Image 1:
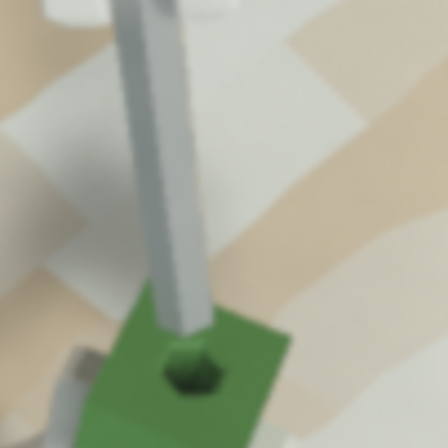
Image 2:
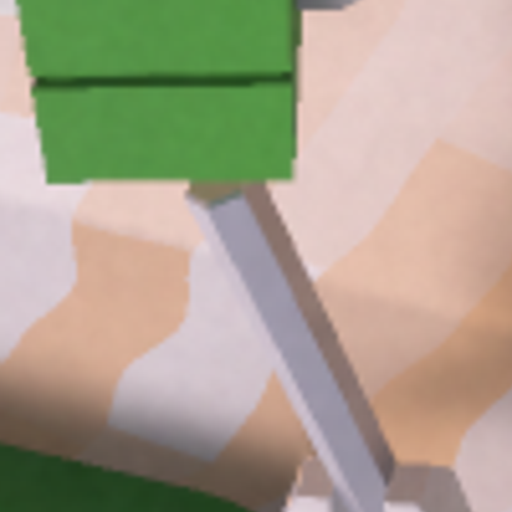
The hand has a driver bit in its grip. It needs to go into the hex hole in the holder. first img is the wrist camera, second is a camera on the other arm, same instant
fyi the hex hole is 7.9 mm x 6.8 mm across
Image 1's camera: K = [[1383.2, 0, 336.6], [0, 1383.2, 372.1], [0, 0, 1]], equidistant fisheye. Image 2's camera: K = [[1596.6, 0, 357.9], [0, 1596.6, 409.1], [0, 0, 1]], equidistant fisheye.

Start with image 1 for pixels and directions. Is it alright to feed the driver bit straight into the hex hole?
Not yet. Swing the driver bit's tail end 17 degrees right, pivoting on its tip. Turn it 18 degrees clockwise, as seen from its tail end. Shift the driver bit 2.7 mm right. Then slide it straight in.
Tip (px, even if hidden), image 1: [186, 315]
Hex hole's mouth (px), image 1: [192, 368]
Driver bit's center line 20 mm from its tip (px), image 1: [169, 188]
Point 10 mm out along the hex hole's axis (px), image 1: [209, 320]
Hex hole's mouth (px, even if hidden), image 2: [180, 100]
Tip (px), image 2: [218, 178]
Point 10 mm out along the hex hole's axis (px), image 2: [188, 187]
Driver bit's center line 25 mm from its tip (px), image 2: [308, 358]
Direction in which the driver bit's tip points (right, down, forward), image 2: [-0.30, -0.62, -0.72]
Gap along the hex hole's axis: 9.0 mm
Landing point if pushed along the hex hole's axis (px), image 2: [212, 99]
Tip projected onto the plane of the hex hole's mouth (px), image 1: [172, 359]
